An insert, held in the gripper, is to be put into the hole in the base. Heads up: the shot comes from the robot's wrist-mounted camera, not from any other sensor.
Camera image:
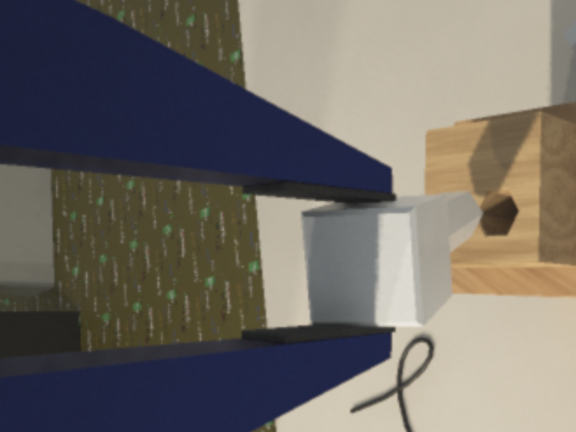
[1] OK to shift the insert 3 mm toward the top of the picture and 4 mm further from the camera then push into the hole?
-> No. That move goes the wrong way. Swing the insert's rear end 8° toward the top of the picture and 29° further from the camera, pivoting on its tip. Shift the insert 3 mm toward the top of the picture and 4 mm nearer to the camera. Then guide it straight in.
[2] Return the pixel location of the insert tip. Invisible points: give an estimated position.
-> (457, 214)
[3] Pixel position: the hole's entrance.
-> (496, 212)
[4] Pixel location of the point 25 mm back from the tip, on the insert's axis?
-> (440, 224)
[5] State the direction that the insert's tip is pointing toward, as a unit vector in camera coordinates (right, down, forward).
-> [0.24, -0.16, 0.96]
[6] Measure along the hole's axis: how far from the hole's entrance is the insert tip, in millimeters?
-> 13 mm
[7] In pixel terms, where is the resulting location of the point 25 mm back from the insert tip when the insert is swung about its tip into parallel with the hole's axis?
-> (401, 204)
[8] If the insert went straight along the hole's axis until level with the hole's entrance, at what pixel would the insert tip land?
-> (484, 218)
